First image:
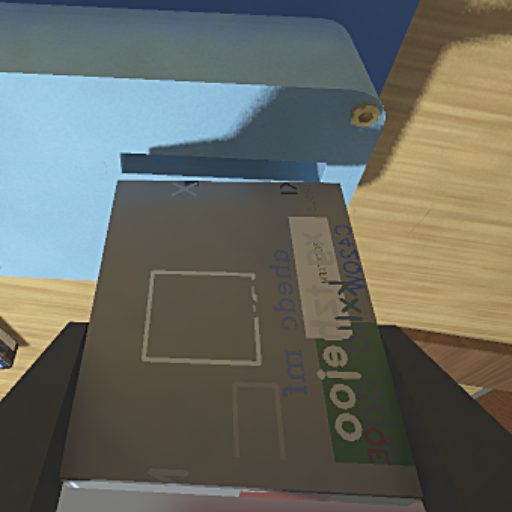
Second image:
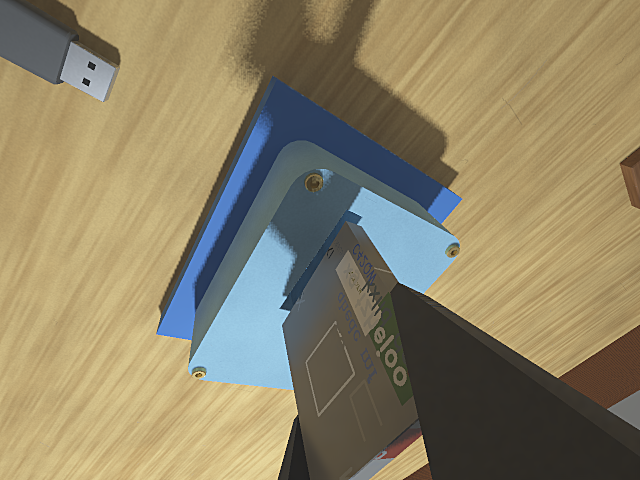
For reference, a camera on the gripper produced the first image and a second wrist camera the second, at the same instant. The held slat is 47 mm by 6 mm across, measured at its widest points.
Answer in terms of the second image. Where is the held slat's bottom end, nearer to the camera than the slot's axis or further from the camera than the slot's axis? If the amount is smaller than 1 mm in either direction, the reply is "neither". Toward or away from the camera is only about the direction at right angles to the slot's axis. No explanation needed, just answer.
Nearer

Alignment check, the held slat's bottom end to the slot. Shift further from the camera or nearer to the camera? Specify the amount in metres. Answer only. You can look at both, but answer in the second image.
Further, 0.0021 m

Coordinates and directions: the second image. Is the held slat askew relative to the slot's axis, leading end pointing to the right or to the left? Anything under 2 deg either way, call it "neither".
neither

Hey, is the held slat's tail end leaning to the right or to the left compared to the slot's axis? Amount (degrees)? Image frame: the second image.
Right, 0.4 deg

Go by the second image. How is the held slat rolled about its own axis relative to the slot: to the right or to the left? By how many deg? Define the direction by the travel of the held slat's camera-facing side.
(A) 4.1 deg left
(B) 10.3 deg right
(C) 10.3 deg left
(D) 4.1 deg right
A

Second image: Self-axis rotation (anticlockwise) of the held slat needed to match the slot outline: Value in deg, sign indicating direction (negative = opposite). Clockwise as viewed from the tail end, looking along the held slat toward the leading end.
-4.1

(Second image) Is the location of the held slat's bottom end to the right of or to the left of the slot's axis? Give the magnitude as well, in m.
Left, 0.0016 m

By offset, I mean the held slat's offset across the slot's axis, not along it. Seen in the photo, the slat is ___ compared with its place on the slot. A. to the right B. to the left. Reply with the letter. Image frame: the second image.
B

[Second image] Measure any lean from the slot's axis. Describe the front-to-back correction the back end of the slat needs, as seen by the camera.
Leaning toward the camera
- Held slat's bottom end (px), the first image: (226, 189)
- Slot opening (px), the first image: (222, 168)
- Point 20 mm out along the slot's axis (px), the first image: (225, 239)
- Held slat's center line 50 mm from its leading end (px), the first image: (234, 466)
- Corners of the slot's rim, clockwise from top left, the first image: (120, 153), (327, 163), (320, 183), (122, 173)
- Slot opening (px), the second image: (318, 265)
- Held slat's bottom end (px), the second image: (318, 279)
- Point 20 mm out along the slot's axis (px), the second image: (332, 305)
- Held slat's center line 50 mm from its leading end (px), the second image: (376, 443)
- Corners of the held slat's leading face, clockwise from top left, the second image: (345, 220), (361, 226), (296, 326), (281, 324)
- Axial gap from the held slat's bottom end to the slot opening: 0.0089 m
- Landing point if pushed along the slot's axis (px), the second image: (312, 263)
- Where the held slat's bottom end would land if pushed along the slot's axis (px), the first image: (225, 160)
